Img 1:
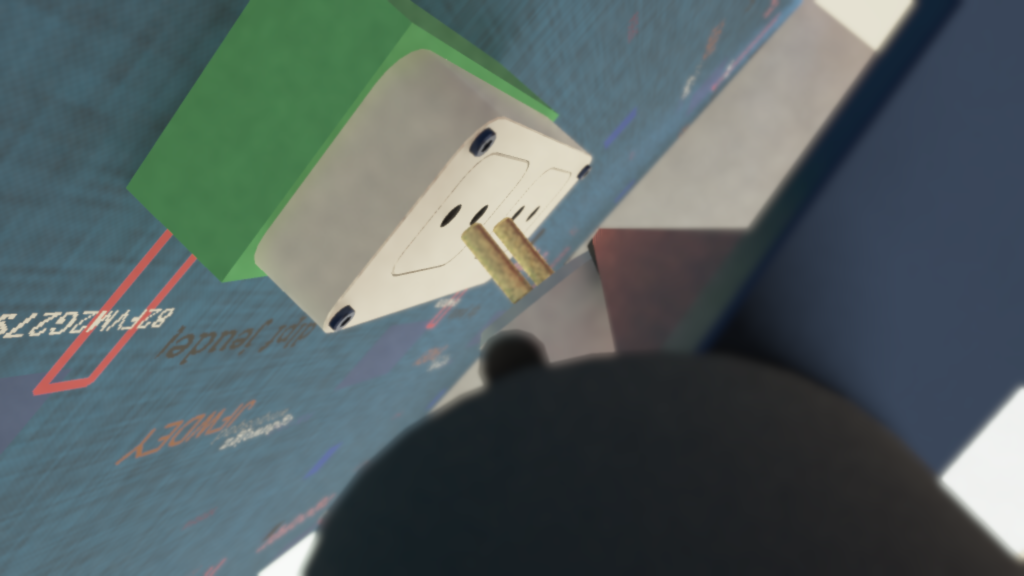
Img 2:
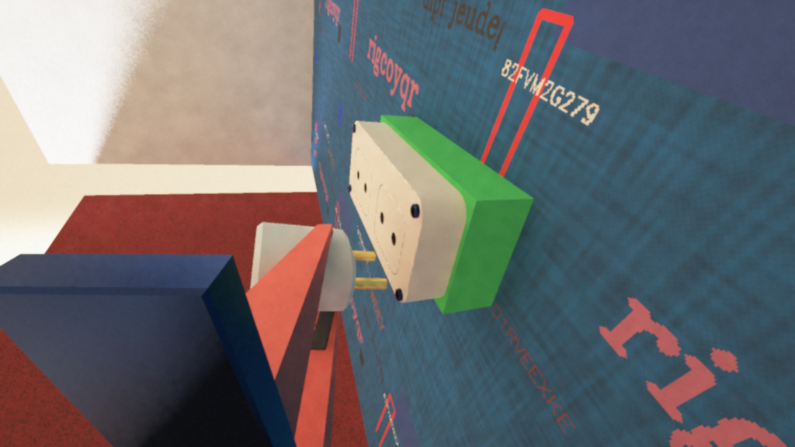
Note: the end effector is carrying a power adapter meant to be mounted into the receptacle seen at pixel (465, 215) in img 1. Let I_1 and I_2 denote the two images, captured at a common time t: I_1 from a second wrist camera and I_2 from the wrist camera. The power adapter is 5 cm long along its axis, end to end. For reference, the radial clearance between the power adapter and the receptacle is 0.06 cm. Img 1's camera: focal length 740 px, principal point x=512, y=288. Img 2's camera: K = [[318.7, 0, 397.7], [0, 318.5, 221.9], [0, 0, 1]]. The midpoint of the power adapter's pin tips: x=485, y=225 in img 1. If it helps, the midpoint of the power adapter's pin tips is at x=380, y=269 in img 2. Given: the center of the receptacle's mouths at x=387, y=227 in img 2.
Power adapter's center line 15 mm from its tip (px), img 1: x=537, y=289
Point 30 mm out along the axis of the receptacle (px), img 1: x=568, y=309
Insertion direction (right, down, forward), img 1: [-0.73, -0.67, 0.12]
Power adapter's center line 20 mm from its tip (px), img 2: x=333, y=267
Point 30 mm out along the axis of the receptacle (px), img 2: x=324, y=231
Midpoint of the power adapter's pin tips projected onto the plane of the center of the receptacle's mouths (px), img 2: x=400, y=267
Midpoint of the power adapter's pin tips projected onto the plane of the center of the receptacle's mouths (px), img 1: x=448, y=191

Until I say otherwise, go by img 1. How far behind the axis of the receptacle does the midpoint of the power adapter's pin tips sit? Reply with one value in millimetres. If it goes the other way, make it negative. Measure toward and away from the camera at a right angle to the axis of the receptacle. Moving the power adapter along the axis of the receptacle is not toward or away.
-23.3

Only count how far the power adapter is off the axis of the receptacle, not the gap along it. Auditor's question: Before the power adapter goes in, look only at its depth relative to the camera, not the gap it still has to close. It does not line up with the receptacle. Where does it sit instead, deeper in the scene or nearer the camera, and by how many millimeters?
Nearer the camera, 23.3 mm

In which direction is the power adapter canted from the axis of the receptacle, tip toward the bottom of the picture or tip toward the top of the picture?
Up

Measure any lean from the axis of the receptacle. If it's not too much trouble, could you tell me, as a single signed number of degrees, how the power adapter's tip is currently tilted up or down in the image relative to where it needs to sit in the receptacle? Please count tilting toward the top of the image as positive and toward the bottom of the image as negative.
+9°

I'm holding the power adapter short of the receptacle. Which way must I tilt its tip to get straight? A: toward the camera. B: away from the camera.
B

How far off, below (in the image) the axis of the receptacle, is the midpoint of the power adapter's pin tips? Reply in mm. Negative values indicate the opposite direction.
-1.2

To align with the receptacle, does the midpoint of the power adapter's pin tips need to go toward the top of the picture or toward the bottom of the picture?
Down

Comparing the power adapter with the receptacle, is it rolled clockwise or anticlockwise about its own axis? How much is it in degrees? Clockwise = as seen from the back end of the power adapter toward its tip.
2° anticlockwise

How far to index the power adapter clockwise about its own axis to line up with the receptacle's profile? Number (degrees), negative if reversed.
2
